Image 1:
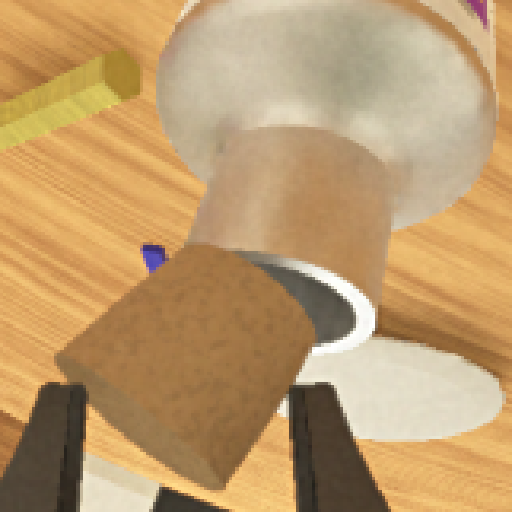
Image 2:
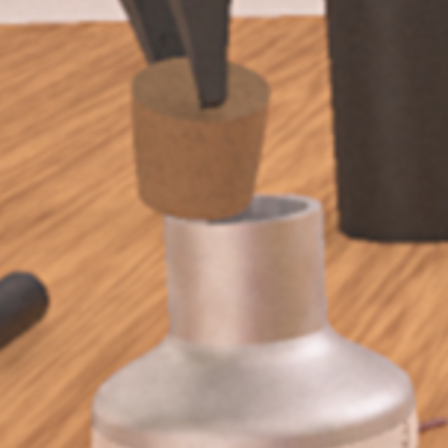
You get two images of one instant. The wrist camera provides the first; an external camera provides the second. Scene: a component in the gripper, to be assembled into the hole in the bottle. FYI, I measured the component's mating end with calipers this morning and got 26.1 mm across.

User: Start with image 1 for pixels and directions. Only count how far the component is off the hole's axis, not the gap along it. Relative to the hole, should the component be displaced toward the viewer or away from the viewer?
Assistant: Away from the viewer

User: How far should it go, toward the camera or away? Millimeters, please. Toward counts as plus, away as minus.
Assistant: -9.9 mm

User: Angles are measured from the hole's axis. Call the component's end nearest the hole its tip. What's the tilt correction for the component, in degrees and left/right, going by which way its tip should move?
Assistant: 20° left

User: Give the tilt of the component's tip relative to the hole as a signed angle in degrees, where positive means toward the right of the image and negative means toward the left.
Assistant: +20°

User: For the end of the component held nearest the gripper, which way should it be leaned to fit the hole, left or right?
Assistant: right

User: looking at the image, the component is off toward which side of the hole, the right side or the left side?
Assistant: the left side

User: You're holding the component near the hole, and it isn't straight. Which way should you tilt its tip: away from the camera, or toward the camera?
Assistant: away

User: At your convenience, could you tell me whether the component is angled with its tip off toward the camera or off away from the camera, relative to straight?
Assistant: Toward
